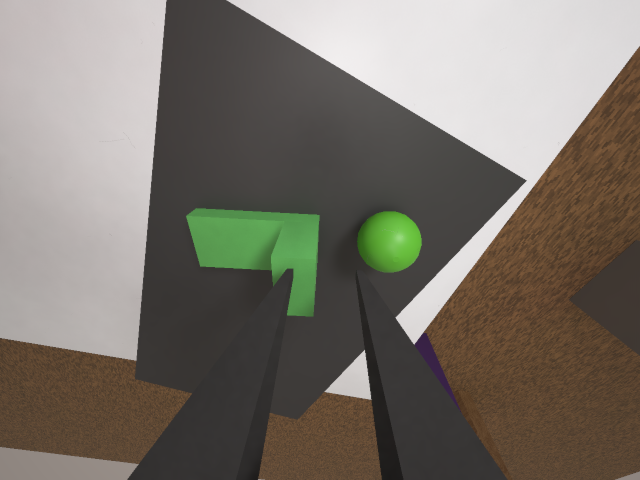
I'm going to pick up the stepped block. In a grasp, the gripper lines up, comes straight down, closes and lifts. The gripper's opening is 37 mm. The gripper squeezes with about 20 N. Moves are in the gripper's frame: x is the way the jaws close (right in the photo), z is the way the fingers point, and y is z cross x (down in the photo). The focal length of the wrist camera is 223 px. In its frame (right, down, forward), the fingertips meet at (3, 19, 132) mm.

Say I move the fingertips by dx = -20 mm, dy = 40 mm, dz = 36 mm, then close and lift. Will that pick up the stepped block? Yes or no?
Yes
